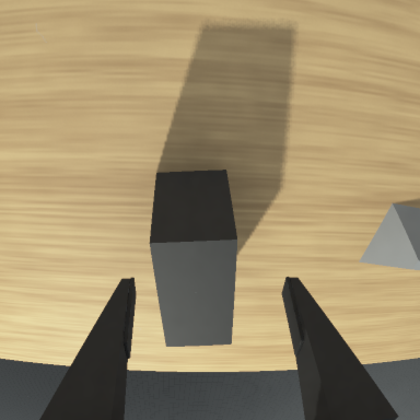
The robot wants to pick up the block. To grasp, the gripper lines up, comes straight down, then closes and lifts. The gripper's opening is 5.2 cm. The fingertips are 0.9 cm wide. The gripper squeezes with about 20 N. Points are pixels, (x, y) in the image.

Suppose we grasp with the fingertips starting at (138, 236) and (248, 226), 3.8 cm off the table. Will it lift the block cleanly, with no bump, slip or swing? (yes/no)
yes
